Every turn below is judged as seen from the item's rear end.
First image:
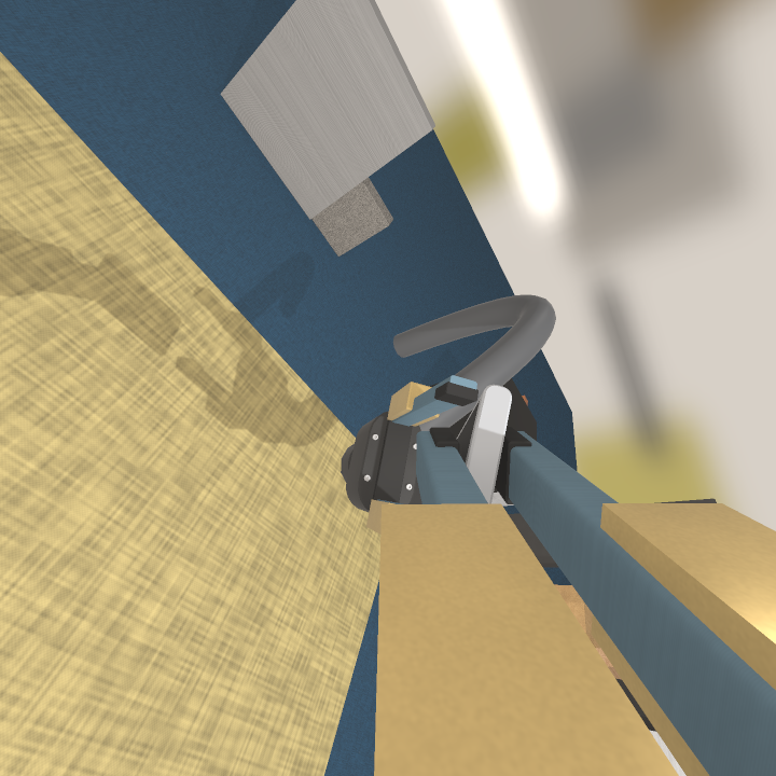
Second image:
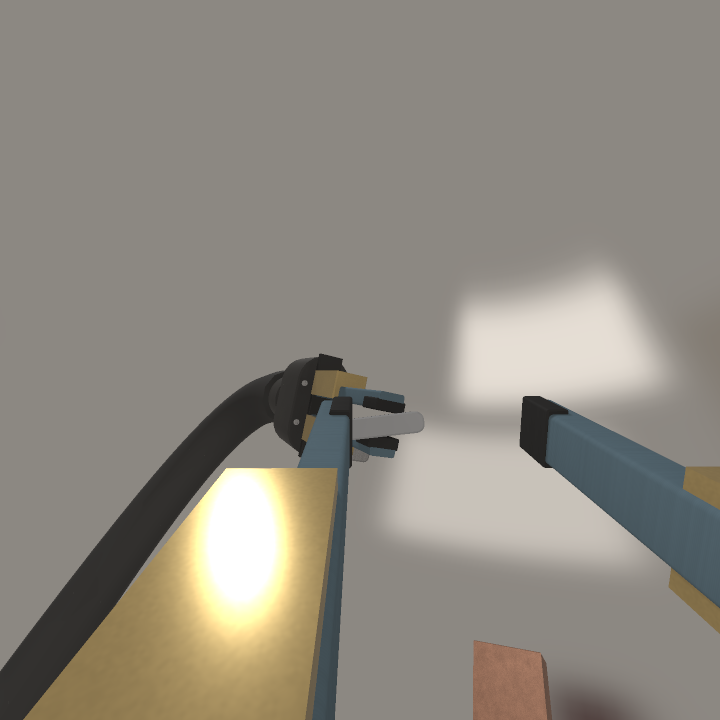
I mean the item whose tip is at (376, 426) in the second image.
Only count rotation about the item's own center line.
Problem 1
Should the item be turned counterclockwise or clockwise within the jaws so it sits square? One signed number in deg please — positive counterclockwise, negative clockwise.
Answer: 18

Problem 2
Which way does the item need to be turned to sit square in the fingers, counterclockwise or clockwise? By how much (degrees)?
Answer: counterclockwise, 18°
